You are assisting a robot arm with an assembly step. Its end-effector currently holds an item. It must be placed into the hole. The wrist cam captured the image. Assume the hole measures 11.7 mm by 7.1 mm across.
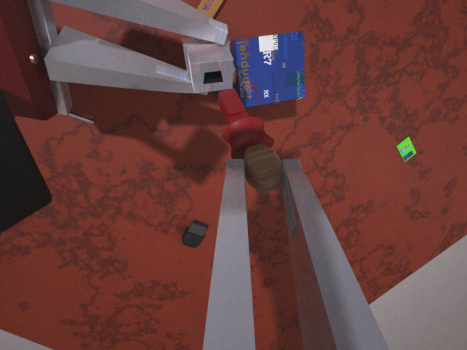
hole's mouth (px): x=213, y=77
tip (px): x=226, y=94
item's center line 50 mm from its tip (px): x=261, y=168
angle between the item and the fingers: 23 deg
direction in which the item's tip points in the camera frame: [-0.34, -0.83, 0.44]
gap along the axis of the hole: 11.4 mm
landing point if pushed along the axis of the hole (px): x=222, y=82
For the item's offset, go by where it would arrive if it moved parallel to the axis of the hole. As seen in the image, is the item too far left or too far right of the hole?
Too far right
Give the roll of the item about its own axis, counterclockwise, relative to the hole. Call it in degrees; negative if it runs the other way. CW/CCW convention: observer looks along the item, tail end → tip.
1
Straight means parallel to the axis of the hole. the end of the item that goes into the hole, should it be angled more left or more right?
right
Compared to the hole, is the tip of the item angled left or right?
Left.
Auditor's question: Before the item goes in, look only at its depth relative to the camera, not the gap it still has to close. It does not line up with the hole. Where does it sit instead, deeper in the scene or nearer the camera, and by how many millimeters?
Deeper in the scene, 5.0 mm
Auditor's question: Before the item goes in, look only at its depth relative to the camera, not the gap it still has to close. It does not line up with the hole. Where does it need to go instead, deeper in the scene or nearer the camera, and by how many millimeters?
Nearer the camera, 5.0 mm
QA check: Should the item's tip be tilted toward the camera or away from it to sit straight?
The tip should be tilted 6° away from the camera.
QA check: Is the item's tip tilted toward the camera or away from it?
The tip is tilted 6° toward the camera.
